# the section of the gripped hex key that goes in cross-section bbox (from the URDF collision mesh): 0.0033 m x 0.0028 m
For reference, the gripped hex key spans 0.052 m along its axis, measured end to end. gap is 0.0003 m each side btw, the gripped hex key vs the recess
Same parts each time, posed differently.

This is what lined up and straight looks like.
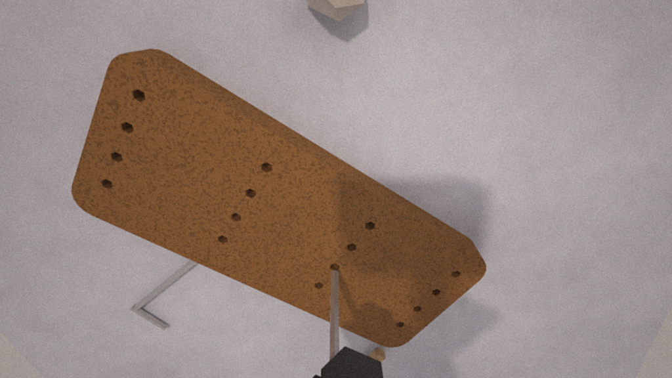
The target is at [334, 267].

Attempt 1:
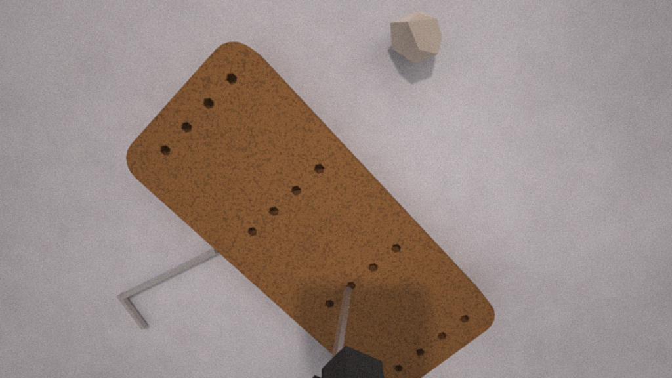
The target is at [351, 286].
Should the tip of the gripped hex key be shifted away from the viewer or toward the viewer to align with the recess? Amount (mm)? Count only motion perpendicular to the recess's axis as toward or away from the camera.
toward, 1.1 mm

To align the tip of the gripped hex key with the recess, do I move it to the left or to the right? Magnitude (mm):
right, 1.3 mm

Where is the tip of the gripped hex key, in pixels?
[348, 289]

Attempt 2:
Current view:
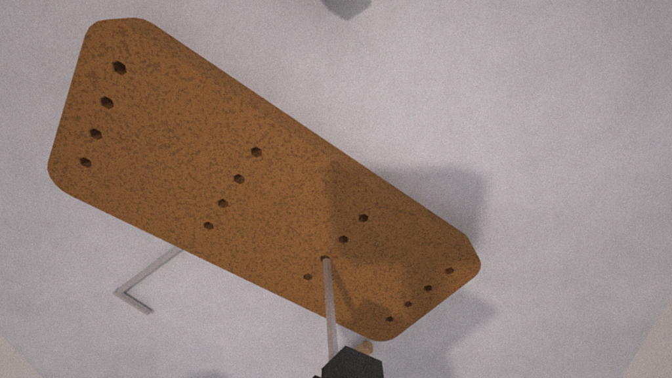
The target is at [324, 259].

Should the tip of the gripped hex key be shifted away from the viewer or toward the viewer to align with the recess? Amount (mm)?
away, 1.0 mm

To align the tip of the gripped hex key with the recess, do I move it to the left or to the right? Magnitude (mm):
left, 0.6 mm

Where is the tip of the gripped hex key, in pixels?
[326, 260]

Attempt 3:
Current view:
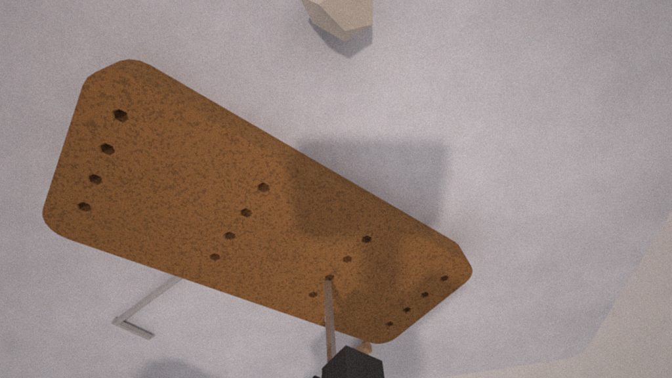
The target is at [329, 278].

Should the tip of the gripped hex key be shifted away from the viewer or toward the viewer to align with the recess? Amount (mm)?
toward, 0.4 mm

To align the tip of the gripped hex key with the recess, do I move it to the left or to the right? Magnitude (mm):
right, 1.1 mm

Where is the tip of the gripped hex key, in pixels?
[327, 282]

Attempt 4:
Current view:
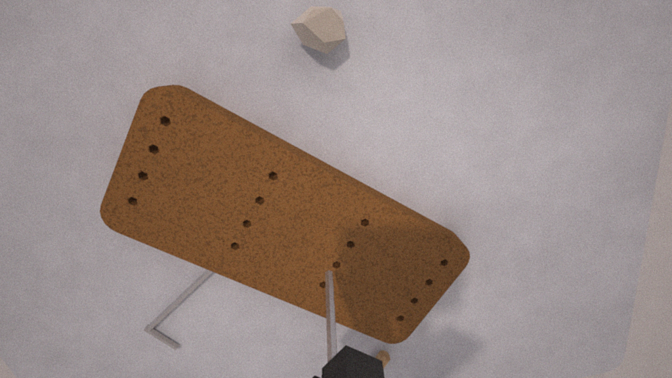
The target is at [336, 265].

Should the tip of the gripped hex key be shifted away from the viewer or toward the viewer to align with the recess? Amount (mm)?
away, 7.4 mm

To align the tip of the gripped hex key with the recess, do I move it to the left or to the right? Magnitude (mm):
right, 3.5 mm

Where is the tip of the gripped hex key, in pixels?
[328, 272]

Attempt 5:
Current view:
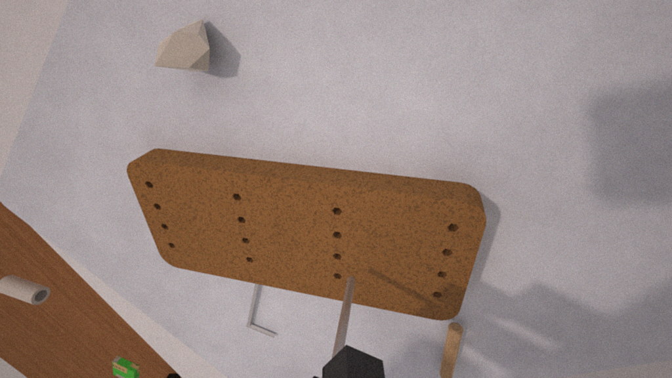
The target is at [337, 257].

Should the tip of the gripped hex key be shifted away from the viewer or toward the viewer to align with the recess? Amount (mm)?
away, 1.9 mm

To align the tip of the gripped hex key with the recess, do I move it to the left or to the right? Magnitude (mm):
left, 8.2 mm

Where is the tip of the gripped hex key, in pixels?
[351, 279]

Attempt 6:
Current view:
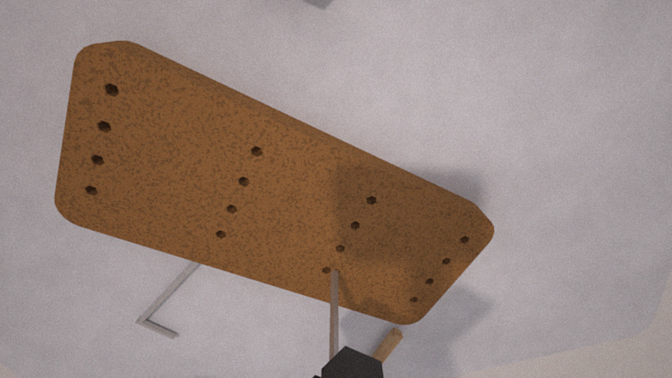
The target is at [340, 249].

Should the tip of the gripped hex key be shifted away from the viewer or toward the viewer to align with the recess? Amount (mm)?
toward, 8.9 mm

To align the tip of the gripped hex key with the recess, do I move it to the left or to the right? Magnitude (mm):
right, 3.4 mm

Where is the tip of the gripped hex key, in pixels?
[334, 272]

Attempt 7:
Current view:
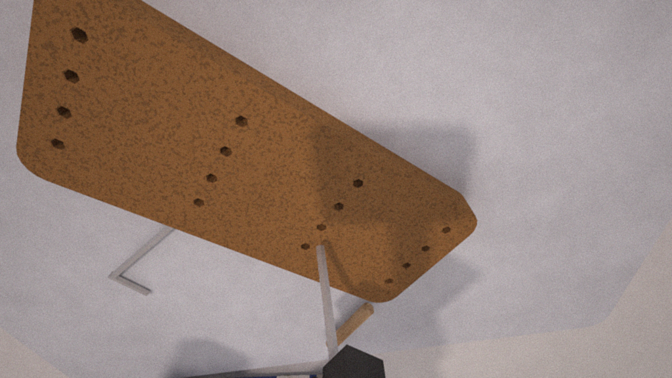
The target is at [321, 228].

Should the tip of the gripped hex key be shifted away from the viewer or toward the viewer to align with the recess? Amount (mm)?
toward, 1.1 mm

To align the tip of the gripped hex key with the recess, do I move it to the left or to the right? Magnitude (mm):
right, 0.7 mm

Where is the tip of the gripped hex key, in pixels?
[319, 246]
